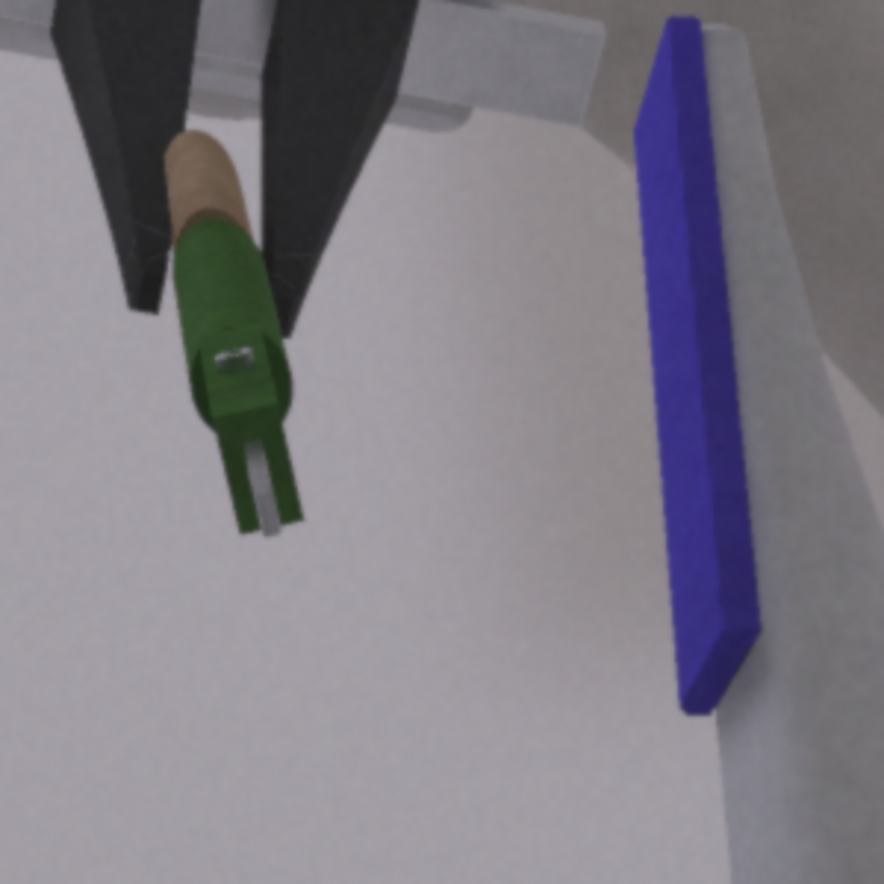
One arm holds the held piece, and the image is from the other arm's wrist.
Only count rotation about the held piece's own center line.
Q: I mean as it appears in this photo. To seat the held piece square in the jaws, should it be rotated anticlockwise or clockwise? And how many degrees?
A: 22.7° clockwise
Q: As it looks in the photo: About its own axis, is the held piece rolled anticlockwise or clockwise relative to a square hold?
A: anticlockwise
